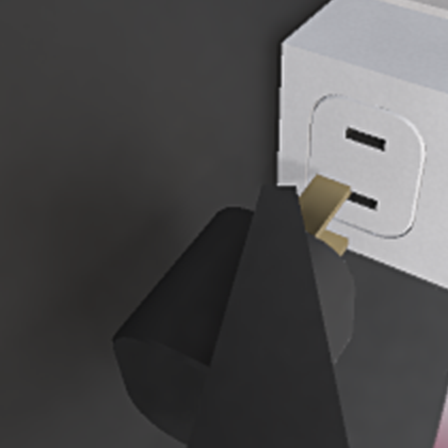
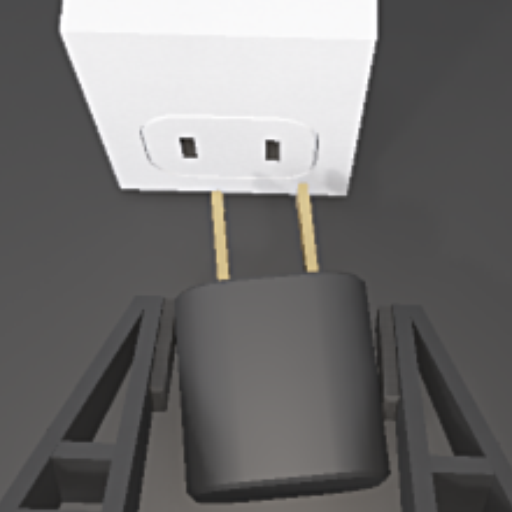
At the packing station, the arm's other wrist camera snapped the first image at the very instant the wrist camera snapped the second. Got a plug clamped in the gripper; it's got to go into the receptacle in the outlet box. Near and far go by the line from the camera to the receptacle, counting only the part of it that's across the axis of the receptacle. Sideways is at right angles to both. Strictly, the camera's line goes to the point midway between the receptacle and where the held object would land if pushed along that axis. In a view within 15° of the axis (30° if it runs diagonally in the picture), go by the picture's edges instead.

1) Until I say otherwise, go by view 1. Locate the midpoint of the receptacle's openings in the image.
(361, 169)
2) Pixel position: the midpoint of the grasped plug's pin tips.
(334, 208)
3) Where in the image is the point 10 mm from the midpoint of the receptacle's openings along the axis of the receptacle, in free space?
(334, 202)
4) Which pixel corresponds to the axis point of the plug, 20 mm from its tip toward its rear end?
(274, 291)
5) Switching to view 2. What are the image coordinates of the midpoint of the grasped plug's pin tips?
(259, 193)
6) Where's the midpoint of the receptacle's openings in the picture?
(230, 149)
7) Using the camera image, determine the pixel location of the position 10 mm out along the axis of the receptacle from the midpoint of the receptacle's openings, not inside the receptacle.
(227, 211)
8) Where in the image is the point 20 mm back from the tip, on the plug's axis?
(272, 322)
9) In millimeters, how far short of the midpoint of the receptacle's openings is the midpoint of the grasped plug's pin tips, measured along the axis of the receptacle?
6.4 mm
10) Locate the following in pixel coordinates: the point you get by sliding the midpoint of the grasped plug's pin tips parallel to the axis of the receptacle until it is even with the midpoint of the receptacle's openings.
(261, 154)
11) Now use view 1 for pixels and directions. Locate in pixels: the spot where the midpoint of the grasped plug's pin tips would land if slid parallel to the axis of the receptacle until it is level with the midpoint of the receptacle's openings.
(351, 188)
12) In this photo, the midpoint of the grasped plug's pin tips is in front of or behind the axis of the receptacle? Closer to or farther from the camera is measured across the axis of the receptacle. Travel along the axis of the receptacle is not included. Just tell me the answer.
behind
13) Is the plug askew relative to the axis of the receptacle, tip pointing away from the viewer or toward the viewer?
toward
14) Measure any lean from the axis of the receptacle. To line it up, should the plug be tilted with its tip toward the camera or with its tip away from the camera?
Tilt it 7° with its tip away from the camera.
